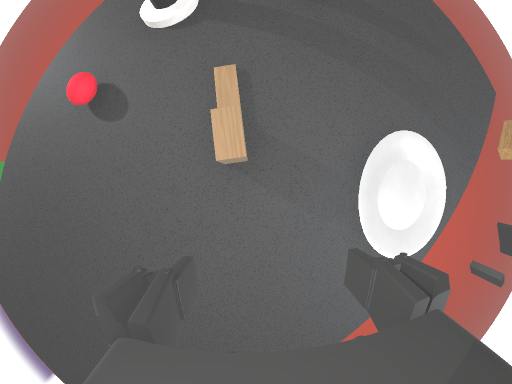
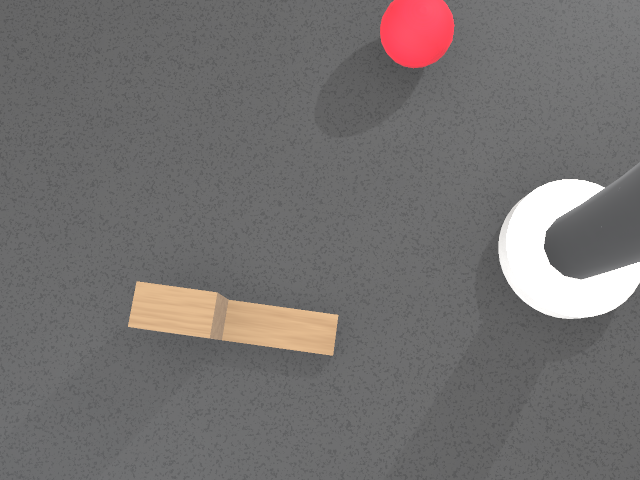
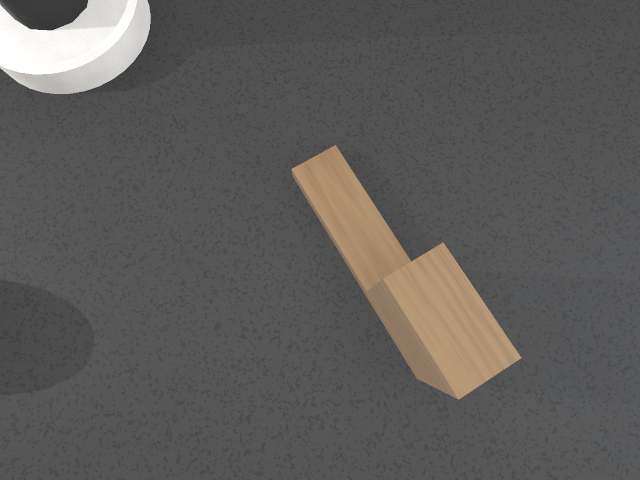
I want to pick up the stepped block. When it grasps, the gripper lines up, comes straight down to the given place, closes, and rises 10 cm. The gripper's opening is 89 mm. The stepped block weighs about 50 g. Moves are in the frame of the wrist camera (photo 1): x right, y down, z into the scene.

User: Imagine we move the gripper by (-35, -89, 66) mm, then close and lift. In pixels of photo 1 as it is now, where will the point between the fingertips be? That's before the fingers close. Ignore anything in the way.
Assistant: (227, 143)

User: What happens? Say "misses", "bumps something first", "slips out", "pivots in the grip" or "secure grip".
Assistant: secure grip

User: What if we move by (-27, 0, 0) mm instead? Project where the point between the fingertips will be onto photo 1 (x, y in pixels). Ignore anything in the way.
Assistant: (225, 274)

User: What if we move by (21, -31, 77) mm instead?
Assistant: (289, 208)
